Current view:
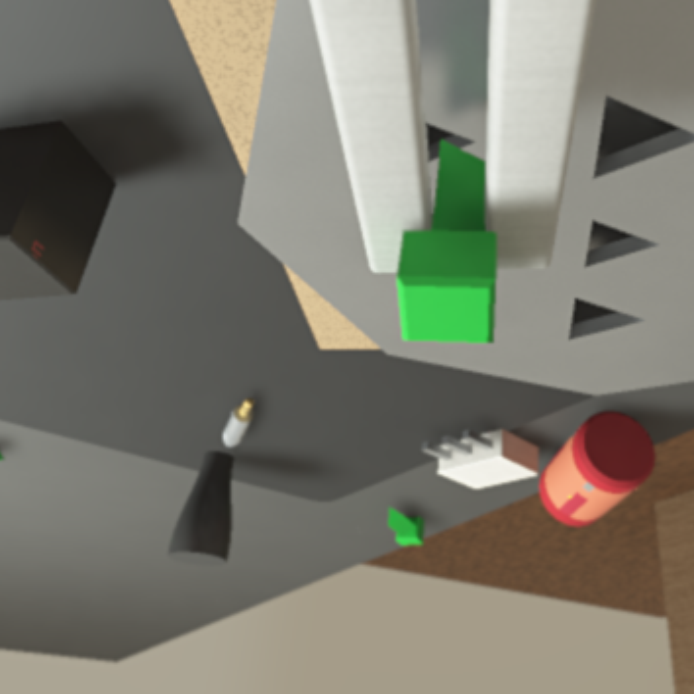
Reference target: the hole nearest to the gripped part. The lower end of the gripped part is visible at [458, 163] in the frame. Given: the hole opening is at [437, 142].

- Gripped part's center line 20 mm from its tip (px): [452, 238]
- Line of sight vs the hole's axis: 47°
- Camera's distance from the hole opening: 14.5 cm
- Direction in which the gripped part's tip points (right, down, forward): [0.08, -0.72, 0.69]
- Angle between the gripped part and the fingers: 77°
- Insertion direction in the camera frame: [0.06, -0.84, 0.54]
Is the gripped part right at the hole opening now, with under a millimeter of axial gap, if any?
No
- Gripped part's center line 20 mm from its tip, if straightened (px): [454, 254]
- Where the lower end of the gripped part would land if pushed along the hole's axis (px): [459, 131]
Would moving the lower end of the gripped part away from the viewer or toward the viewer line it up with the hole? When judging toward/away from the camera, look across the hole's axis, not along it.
Away
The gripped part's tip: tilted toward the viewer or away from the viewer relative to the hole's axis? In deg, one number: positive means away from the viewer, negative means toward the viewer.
+11
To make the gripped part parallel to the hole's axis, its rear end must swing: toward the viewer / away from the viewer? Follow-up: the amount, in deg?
11° away
